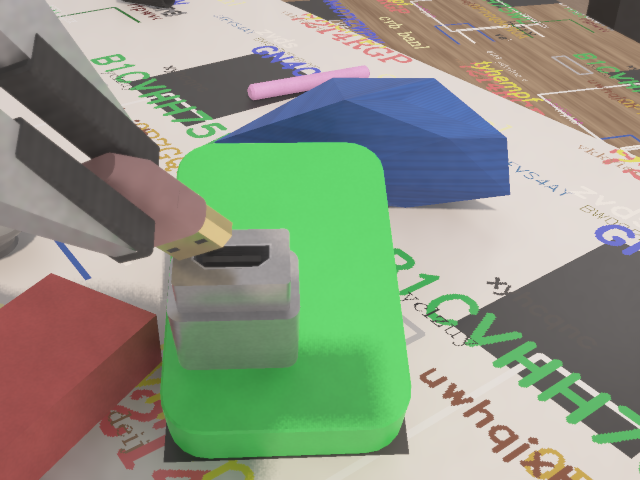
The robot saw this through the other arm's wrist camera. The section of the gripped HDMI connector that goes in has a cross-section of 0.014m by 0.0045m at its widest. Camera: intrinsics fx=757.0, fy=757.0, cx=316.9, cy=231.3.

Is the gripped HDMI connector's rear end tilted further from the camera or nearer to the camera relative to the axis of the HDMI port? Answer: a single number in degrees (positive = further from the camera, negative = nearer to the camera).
-3
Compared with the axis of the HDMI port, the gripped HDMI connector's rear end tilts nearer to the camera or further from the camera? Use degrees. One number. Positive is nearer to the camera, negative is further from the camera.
3
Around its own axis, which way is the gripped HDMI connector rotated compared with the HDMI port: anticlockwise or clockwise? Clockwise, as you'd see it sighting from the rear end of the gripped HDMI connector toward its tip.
Clockwise
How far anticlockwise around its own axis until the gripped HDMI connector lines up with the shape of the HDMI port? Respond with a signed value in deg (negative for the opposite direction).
2
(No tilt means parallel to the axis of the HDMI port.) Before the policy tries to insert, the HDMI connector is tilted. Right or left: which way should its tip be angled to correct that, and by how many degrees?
Left, 32 degrees
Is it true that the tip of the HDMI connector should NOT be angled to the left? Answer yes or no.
no
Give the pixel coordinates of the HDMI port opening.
(231, 256)
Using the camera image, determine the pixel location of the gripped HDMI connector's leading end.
(201, 243)
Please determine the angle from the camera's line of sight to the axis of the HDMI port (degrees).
34 degrees
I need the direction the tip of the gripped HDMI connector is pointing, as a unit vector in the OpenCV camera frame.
[0.48, 0.39, 0.79]
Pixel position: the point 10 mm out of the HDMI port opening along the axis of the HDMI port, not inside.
(228, 225)
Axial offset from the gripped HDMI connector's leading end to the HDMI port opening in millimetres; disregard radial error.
5 mm
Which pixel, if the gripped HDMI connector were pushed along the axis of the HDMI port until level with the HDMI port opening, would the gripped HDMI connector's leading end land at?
(203, 257)
